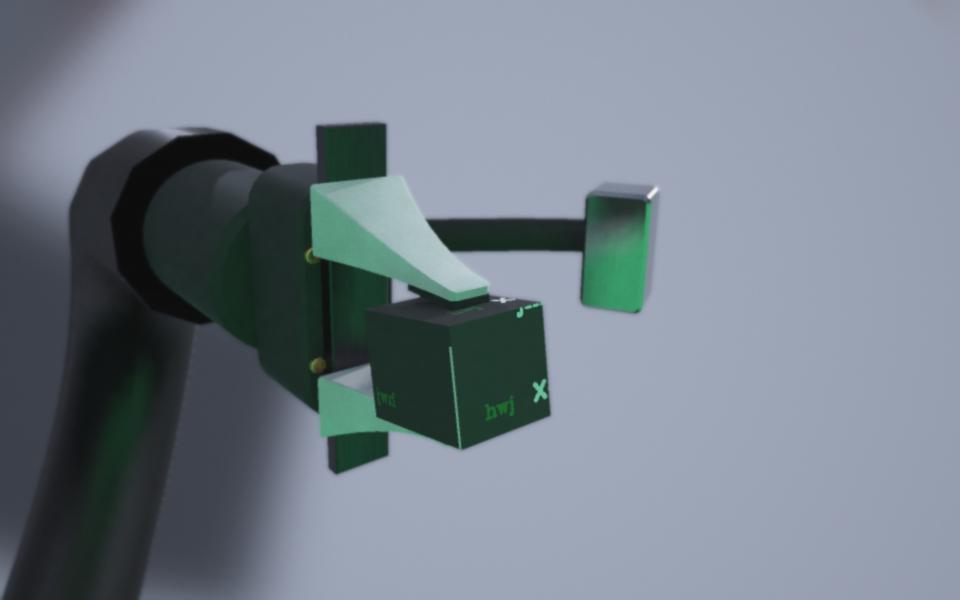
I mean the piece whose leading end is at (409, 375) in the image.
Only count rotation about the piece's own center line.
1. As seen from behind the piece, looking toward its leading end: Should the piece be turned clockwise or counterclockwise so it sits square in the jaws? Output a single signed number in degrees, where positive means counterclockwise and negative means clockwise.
11

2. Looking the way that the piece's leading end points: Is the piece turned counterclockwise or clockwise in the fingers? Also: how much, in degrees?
11° clockwise

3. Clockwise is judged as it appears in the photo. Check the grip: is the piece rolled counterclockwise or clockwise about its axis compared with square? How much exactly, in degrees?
11° counterclockwise

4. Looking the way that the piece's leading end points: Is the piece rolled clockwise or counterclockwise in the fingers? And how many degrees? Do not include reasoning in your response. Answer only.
11° clockwise

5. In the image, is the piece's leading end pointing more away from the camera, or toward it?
Toward
